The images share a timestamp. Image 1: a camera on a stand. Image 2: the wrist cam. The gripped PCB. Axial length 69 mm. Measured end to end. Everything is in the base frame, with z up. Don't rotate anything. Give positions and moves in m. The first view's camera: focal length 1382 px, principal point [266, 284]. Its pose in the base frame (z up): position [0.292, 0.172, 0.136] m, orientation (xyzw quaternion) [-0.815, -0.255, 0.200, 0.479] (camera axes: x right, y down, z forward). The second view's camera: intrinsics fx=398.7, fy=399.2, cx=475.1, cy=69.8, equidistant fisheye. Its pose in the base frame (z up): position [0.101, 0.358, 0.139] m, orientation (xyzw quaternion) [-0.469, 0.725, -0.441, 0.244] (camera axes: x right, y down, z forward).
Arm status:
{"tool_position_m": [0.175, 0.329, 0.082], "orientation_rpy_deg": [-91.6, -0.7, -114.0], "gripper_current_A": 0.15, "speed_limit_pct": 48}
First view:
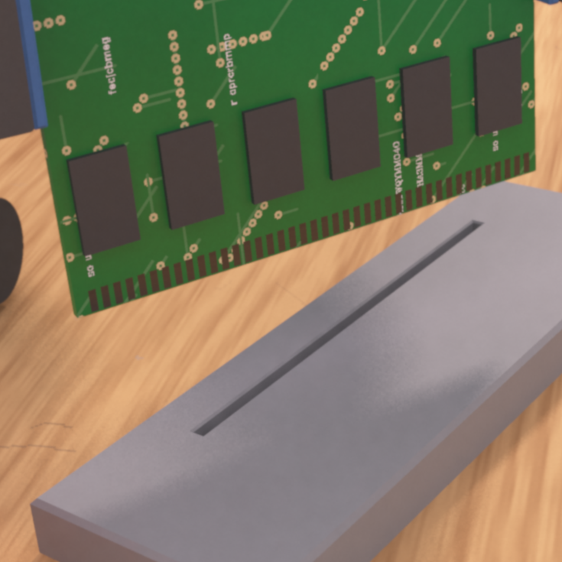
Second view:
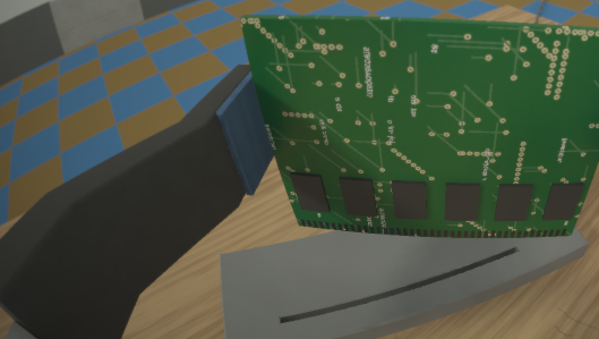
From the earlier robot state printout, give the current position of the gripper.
[0.175, 0.329, 0.082]
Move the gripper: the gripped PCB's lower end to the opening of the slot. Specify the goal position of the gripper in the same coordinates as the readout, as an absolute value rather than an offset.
[0.172, 0.341, 0.061]
